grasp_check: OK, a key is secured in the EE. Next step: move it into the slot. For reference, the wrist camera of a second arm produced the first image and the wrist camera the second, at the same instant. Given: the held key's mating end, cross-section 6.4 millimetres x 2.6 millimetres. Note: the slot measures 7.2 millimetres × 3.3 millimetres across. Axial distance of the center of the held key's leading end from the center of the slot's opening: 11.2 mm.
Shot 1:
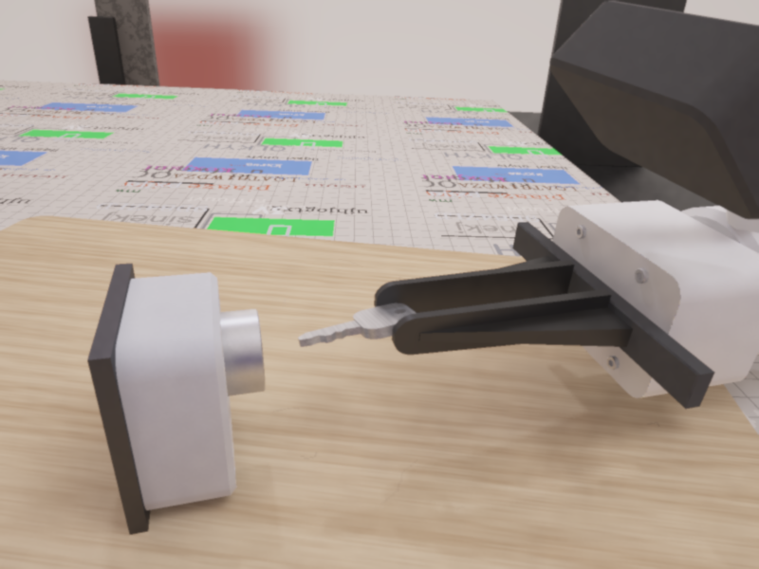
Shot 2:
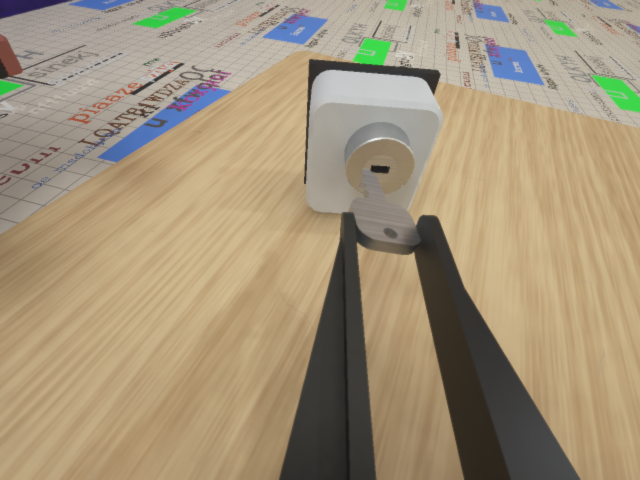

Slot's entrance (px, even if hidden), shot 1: (260, 349)
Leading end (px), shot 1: (299, 342)
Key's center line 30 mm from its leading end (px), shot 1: (390, 319)
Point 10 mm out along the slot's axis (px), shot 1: (292, 346)
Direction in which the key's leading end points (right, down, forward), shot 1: [-0.93, 0.22, -0.29]
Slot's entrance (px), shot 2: (379, 169)
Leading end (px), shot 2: (364, 171)
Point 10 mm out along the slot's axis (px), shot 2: (382, 185)
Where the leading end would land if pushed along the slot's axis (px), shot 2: (362, 153)
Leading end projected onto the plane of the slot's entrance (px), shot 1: (262, 346)

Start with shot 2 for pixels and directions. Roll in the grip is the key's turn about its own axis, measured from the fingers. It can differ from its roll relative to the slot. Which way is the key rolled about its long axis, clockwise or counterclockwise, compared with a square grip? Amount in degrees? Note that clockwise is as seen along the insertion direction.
Clockwise, 13.8°

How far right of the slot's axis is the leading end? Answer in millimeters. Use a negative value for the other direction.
-5

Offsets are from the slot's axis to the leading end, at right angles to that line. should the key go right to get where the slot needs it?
yes

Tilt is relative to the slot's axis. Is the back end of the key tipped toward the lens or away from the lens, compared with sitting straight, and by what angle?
Toward the lens, 4.1°

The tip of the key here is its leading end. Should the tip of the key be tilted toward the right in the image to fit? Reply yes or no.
yes

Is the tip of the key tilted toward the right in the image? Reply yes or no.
no

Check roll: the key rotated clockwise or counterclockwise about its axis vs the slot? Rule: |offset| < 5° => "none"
Clockwise

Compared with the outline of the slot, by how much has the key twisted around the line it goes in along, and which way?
Clockwise, 11.7°.

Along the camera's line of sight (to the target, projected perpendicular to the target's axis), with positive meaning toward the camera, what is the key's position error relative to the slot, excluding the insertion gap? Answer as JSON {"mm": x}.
{"mm": 8}

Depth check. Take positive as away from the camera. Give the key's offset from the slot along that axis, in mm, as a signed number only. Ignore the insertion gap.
-8

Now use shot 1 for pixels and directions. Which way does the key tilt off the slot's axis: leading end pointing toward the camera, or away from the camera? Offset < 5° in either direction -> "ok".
ok

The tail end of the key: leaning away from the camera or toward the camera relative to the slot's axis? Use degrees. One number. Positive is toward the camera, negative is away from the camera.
-0.9
